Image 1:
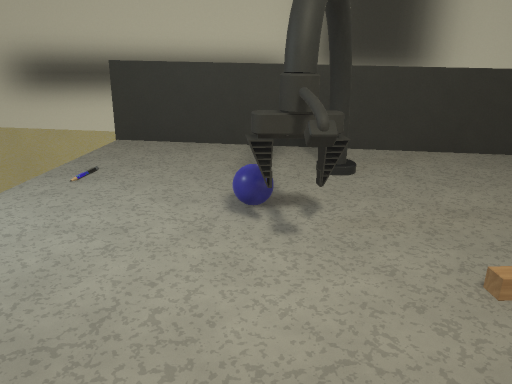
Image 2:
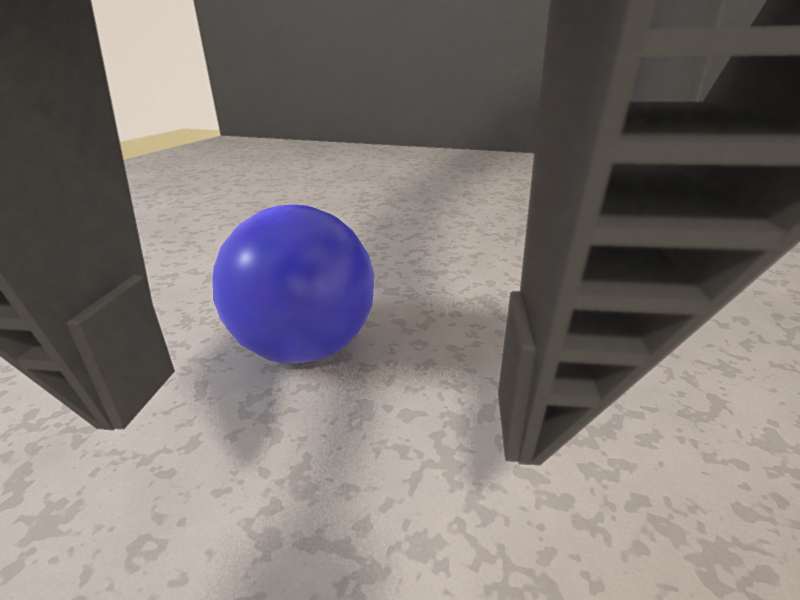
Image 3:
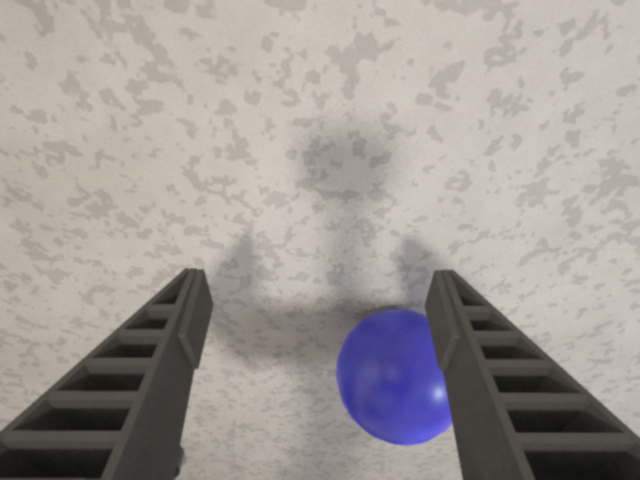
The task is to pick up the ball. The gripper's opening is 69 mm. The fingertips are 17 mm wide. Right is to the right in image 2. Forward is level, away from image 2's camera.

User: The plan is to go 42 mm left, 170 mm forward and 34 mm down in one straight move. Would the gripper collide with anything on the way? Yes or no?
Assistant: Yes
